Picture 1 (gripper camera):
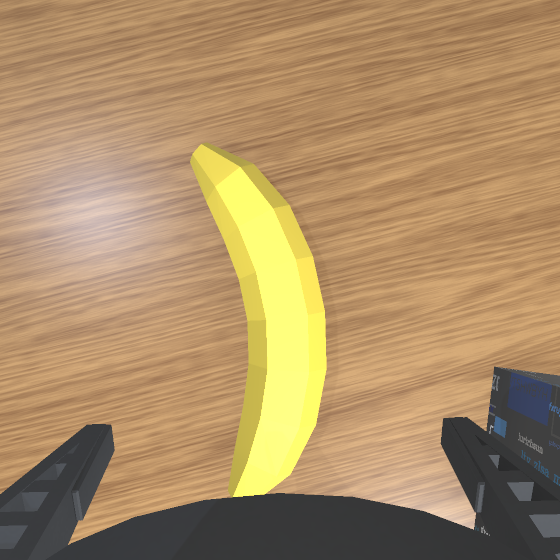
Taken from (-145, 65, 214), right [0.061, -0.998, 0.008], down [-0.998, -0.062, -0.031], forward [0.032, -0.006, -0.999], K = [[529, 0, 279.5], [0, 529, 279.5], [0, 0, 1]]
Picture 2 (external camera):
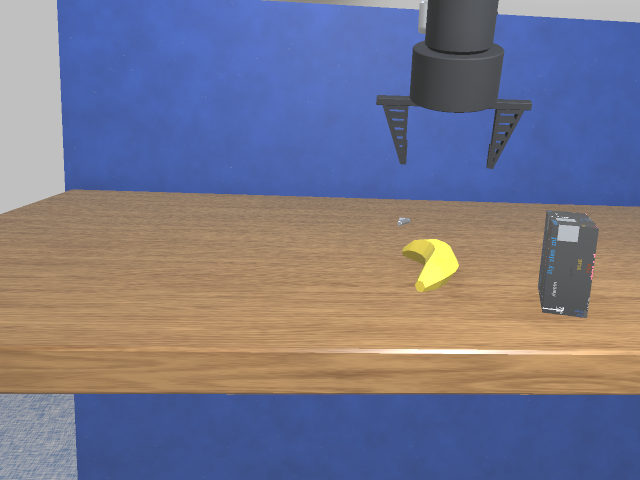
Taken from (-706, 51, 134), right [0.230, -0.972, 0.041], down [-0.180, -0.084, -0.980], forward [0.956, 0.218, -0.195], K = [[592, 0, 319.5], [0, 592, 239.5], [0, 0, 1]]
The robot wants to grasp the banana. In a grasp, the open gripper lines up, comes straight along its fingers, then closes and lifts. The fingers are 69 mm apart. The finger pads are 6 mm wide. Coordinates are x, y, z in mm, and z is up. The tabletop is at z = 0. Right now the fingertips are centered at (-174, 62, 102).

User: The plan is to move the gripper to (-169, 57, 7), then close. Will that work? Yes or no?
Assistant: Yes
